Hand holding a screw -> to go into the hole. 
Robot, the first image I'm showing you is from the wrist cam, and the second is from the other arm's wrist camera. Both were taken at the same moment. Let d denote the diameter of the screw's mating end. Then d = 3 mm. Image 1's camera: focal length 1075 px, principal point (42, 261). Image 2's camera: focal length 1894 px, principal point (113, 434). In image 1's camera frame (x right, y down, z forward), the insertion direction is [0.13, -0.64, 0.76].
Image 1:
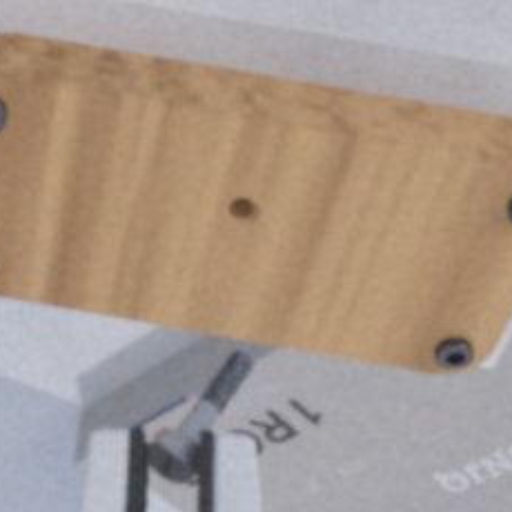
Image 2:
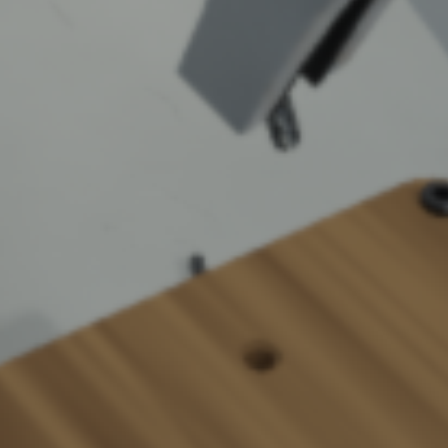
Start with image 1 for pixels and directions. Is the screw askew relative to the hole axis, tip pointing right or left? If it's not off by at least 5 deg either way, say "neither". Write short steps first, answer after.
Tip at (243, 359)
10 mm back along its center line: (199, 420)
If it were straight, that would be at (244, 427)
The difference has a component of 44.6 px left
At about 9.72 px/mm, that's 44.6 / 9.72 = 4.6 mm
Its tail end leans asin(4.6 / 10) = 27° that way, so its tip points right
=> Right
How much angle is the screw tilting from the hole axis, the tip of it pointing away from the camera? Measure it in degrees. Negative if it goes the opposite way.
-1
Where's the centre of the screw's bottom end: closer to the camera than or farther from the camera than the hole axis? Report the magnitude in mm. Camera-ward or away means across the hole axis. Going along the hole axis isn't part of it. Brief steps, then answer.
Image 1: tip at (243, 359), hole at (241, 211)
Image 2: tip at (286, 138), hole at (260, 355)
Let g be the gap along the axis, d the offset away from image 1's camera, and s the offset to the right in image 1
s ≈ 0.0 mm
In image 1 it looks 16.3 mm out along the axis: 0.6 g + 0.8 d = 16.3
In image 2 it looks 21.5 mm out along the axis: 0.71 g - 0.35 d + 0.61 s = 21.5
Solving: g = 29.4 mm, d = -1.7 mm
=> Closer, 1.7 mm
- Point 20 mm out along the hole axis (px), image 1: (242, 313)
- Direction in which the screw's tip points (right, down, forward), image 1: [0.57, -0.59, 0.58]
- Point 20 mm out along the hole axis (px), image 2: (286, 219)
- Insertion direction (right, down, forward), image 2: [-0.07, 0.66, 0.74]
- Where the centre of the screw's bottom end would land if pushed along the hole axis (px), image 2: (248, 347)
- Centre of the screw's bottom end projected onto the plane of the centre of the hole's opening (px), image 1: (241, 200)
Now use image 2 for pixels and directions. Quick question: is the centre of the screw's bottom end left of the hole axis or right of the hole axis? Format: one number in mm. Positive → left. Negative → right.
1.5
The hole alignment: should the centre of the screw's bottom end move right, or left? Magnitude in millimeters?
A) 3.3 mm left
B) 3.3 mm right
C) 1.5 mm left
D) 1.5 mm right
D
